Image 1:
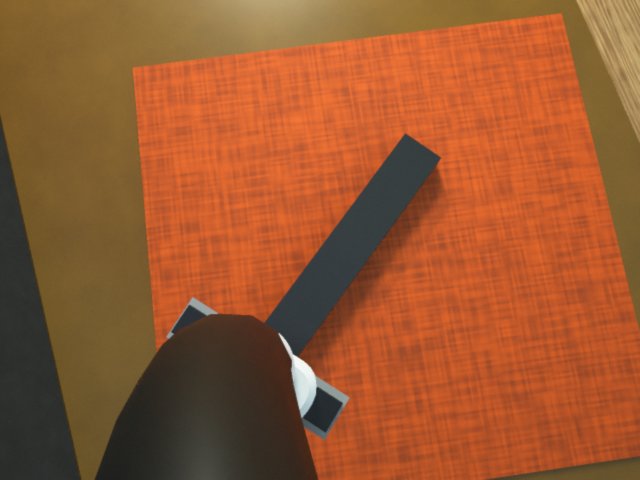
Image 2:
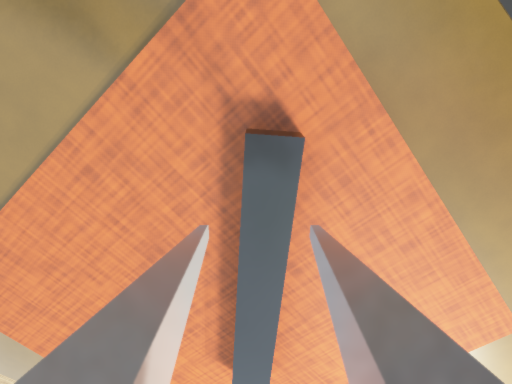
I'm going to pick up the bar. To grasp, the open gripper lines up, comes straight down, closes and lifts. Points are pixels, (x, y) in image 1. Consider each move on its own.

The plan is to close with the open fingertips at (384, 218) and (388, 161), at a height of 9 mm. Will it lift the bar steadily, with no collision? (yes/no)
no

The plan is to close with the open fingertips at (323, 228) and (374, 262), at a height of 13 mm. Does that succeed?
Yes.

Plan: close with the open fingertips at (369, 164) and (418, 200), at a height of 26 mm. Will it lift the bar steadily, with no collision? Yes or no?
No

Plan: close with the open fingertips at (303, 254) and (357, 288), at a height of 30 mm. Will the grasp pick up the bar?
No.

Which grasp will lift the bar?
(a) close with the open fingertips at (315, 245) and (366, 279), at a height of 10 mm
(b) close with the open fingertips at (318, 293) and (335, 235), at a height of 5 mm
(a)
